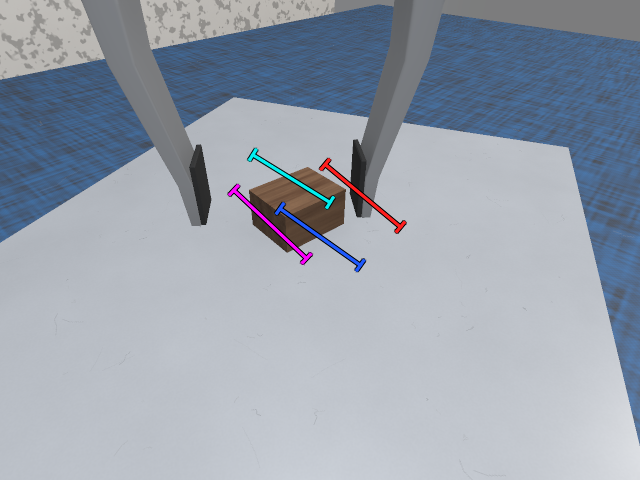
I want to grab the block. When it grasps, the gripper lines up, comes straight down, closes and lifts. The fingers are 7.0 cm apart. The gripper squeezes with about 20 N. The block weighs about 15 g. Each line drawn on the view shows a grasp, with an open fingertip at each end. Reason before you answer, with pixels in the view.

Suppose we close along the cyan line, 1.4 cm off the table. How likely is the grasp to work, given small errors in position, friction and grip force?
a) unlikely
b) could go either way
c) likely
Open fingertips: (252, 154) and (330, 202)
Way in: a finger hits the block at (342, 188).
Answer: a
